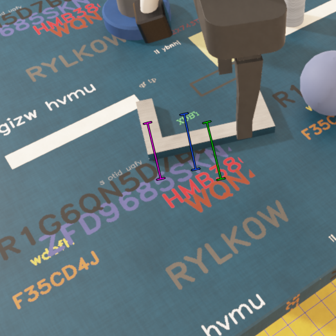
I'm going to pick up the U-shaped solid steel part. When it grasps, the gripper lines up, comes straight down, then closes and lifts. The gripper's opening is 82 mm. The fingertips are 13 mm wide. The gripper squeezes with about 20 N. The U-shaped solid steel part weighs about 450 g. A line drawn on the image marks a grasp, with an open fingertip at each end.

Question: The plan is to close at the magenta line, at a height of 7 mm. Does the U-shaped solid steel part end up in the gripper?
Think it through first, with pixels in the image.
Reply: Open fingertips: [147, 122] and [160, 178]
Way in: a finger hits the U-shaped solid steel part at [152, 119].
Answer: No
